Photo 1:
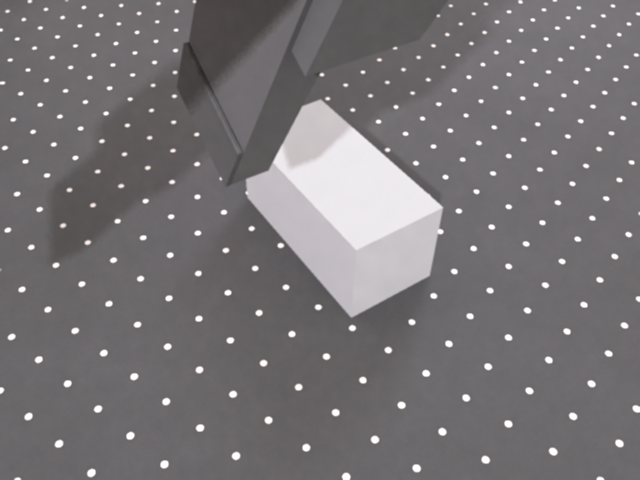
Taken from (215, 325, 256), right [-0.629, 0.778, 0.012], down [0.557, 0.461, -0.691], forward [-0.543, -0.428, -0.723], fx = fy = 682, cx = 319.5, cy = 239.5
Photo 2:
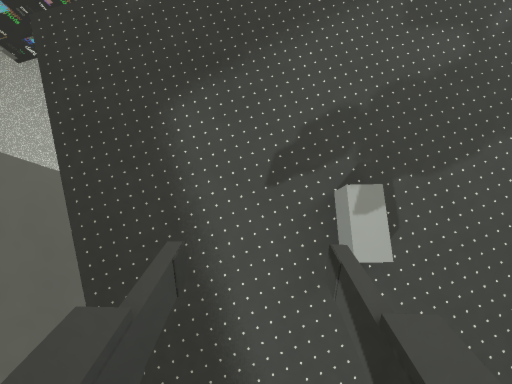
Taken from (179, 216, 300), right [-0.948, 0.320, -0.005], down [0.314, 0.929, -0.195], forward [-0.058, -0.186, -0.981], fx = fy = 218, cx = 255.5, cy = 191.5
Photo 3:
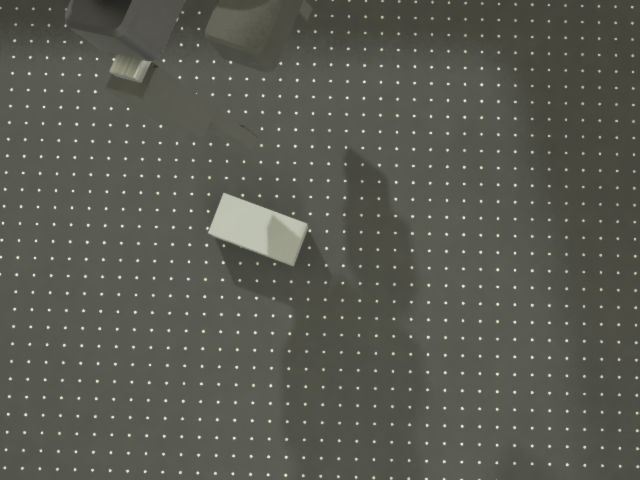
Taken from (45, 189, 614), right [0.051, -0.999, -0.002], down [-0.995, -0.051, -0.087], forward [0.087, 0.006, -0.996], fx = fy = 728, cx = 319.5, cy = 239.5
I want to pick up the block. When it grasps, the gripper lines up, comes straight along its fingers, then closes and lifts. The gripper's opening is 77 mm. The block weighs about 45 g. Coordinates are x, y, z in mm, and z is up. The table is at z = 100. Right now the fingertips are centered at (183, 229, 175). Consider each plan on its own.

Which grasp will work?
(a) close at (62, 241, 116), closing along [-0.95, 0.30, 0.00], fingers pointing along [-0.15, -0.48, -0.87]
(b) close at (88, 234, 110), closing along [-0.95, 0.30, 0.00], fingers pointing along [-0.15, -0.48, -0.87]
(b)

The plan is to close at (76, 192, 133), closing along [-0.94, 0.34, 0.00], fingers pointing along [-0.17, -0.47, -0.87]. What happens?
The fingers miss it, and close on air.

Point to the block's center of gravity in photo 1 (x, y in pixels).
(335, 202)

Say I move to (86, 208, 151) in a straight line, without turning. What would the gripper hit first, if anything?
Nothing

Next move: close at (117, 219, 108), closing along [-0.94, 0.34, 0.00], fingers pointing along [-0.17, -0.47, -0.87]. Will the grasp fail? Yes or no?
Yes

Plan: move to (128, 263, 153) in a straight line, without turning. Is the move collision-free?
Yes.

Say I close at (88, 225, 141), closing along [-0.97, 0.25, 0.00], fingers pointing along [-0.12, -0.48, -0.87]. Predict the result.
The fingers miss it, and close on air.

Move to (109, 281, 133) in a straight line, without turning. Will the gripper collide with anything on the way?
No.

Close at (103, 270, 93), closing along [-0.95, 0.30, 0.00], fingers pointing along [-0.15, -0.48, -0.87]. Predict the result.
A finger hits the table on the way in.
